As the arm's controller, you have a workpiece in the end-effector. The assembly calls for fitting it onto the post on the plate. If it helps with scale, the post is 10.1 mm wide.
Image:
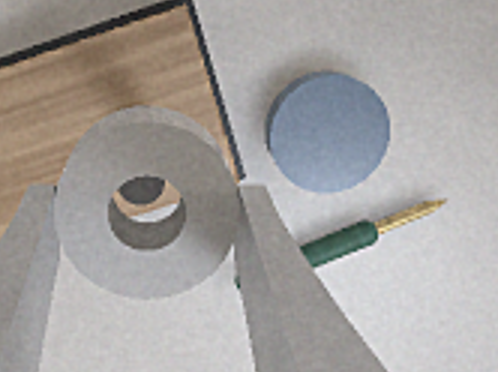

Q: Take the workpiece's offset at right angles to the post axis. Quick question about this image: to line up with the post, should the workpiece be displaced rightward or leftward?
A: It should be displaced leftward.
